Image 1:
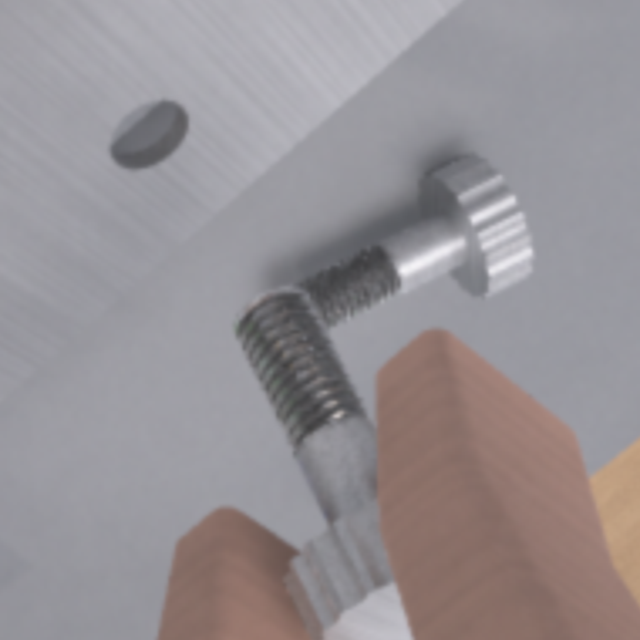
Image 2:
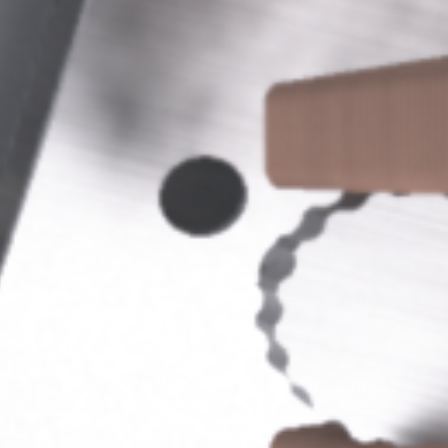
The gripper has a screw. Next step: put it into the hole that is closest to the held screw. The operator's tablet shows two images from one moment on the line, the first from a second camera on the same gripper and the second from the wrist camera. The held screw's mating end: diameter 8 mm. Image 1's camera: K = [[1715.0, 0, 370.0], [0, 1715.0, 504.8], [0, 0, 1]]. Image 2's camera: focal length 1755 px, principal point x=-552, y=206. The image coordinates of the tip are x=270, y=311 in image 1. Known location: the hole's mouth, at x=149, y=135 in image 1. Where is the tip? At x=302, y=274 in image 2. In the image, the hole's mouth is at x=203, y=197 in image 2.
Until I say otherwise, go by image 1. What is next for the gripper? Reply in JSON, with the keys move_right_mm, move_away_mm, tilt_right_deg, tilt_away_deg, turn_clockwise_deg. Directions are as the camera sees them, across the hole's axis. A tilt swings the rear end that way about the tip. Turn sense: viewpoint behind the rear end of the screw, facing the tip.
{"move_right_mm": 0.2, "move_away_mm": 3.1, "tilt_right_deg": 7, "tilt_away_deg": -4, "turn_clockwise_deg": 0}
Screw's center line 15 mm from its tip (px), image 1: x=336, y=443
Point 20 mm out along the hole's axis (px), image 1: x=243, y=269
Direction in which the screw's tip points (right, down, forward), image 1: [-0.42, -0.83, 0.36]
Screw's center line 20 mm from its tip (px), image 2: x=367, y=300
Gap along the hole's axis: 27.8 mm
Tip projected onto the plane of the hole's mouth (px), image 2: x=231, y=207
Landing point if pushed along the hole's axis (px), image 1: x=136, y=119
